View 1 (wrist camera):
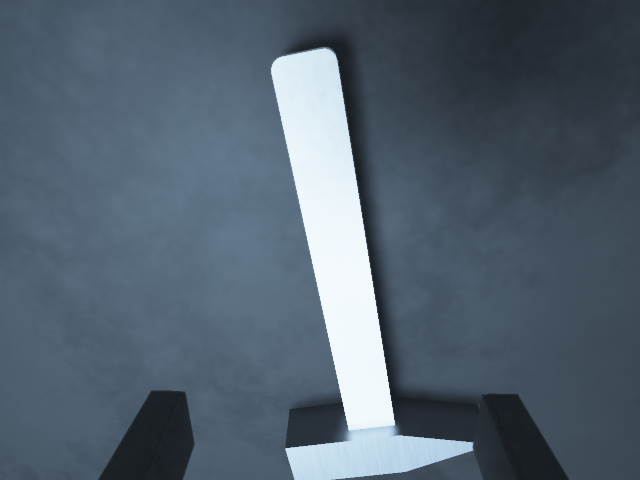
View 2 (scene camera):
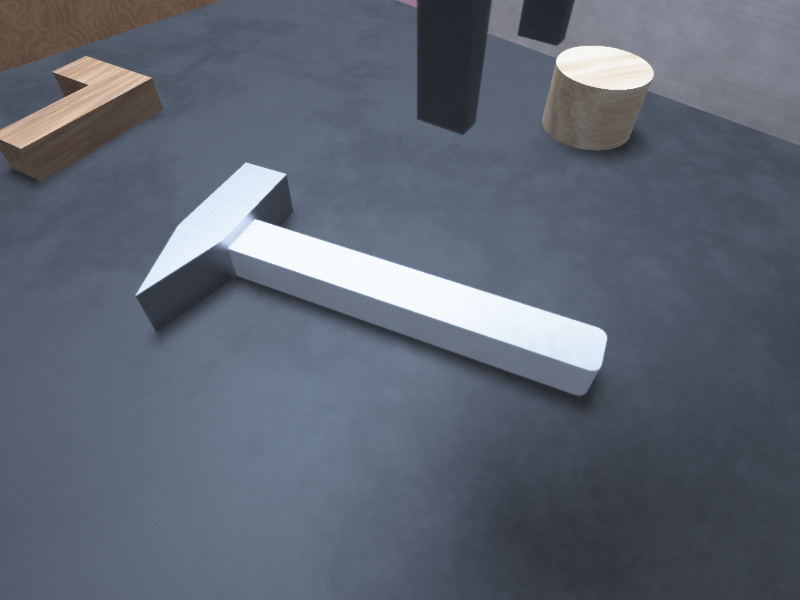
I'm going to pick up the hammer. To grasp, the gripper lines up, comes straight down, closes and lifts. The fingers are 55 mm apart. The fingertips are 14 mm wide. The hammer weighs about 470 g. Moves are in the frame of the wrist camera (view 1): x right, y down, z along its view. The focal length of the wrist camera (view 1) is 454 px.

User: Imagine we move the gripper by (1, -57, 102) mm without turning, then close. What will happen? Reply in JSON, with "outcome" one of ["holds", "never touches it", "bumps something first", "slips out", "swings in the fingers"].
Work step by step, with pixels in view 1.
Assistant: Open fingertips: (261, 186) and (393, 185)
Their height above the table: 7 mm
Way in: clear.
The fingers overlap it by 12 mm from their tips.
Width at the pads: 25 mm
Once gripped, the pads press on it about 10° from head-on.
Weight: about 470 g
Center of mass: (365, 421), 128 mm horizontally from the middle of where it's gripped
That's more twist than the pads can resist.
Answer: {"outcome": "swings in the fingers"}

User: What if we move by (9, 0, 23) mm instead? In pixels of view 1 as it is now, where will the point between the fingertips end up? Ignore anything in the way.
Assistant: (366, 382)
